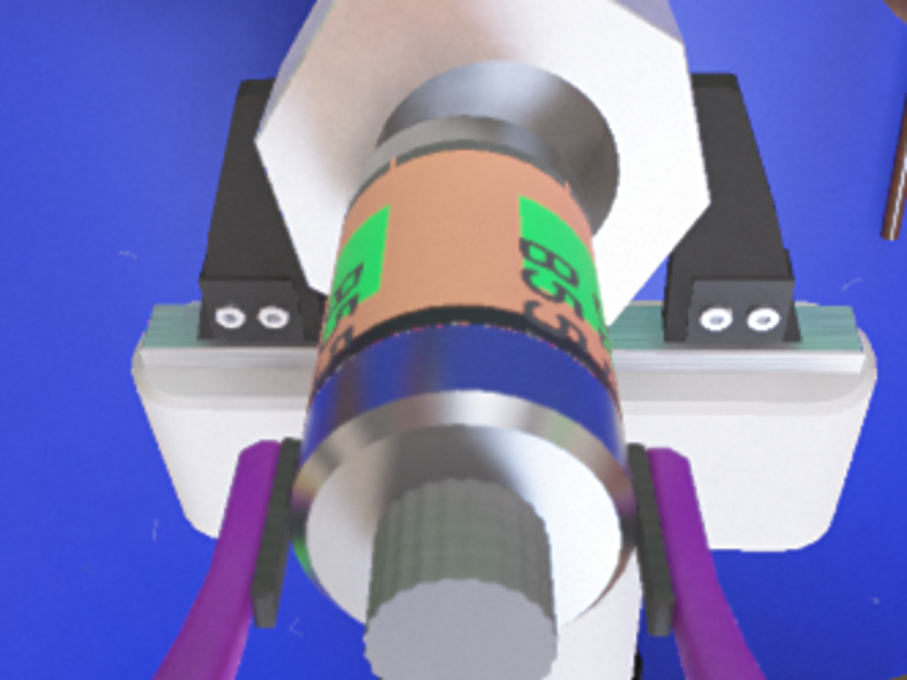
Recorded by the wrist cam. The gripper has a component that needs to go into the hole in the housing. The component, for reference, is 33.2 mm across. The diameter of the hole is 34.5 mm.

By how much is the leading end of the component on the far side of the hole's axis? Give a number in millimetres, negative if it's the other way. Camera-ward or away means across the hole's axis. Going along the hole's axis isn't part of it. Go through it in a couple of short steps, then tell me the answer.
Leading end at [465, 219], hole at [496, 177]
Gap along the axis ≈ 4.0 mm
Pushed straight in, it lands at [466, 204]
Its miss has a component of 27.0 px to the far side
Scale that way ≈ 6.31 px/mm
Offset = 27.0 / 6.31 = 4.3 mm
Answer: 4.3

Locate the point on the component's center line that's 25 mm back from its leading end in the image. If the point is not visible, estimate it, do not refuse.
[464, 322]

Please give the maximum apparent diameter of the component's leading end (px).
212

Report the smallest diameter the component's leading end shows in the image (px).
183

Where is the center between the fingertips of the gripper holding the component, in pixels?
[463, 455]

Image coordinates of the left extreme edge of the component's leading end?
[360, 220]

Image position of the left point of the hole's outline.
[372, 179]

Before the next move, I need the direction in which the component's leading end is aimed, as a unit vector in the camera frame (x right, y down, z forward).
[0.03, -0.52, 0.85]

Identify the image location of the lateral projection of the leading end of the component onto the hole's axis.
[496, 191]
